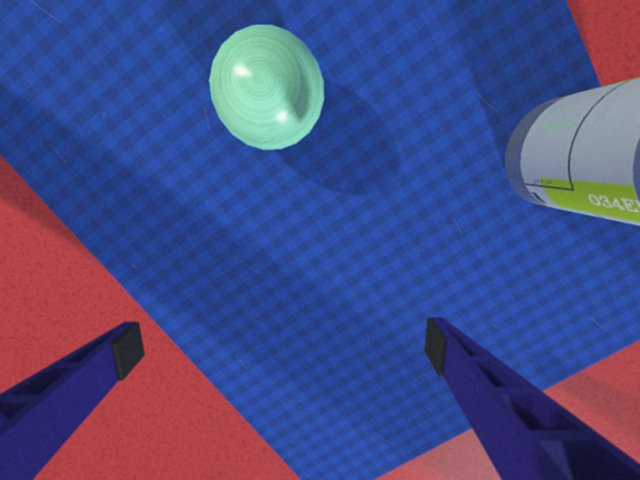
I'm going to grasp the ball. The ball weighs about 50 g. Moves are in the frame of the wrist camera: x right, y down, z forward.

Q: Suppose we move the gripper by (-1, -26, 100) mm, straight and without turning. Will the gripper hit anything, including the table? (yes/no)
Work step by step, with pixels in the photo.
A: Path of the gripper's tip: (284, 336) to (299, 253)
Height above the table: 90 mm to -13 mm
After 91 mm, a finger hits the table at (216, 250).
Answer: yes

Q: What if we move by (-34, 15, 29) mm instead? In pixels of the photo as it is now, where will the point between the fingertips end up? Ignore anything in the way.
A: (217, 348)

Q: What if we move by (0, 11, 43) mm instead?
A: (294, 332)
